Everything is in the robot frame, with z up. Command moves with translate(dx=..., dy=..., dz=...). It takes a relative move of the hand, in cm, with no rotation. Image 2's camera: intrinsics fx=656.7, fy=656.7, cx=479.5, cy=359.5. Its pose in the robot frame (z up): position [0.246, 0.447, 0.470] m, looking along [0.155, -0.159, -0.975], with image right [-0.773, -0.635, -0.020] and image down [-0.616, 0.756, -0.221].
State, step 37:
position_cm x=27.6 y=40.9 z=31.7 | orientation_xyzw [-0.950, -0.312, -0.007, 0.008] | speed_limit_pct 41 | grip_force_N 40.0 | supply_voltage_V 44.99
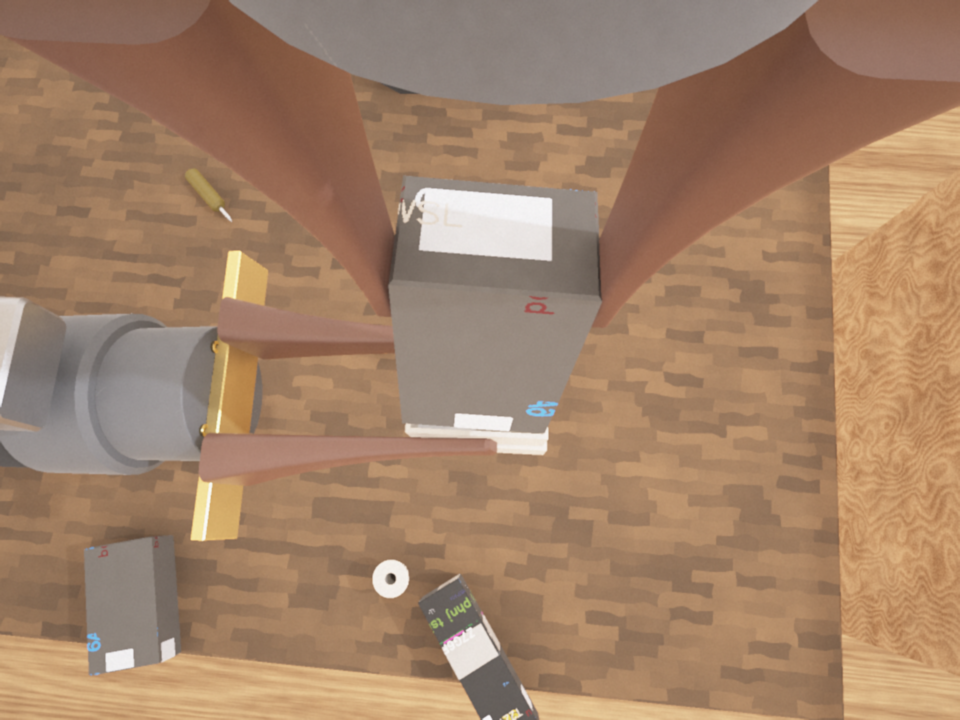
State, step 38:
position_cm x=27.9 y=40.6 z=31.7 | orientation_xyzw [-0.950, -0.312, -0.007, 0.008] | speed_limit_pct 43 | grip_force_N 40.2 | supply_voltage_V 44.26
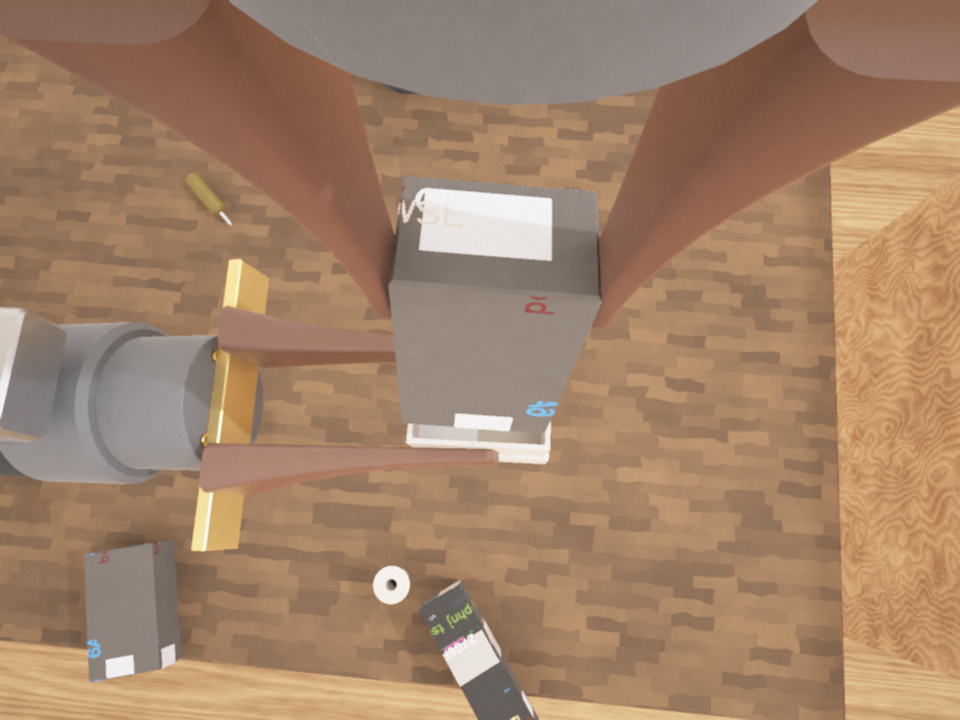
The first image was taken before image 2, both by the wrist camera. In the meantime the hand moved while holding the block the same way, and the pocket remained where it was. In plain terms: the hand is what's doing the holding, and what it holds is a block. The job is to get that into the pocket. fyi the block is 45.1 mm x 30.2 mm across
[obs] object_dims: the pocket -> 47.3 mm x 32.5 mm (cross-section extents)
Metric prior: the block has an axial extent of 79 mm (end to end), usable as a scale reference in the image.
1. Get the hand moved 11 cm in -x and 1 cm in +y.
translate(dx=-11.0, dy=1.0, dz=0.0)
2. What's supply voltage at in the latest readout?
44.26 V
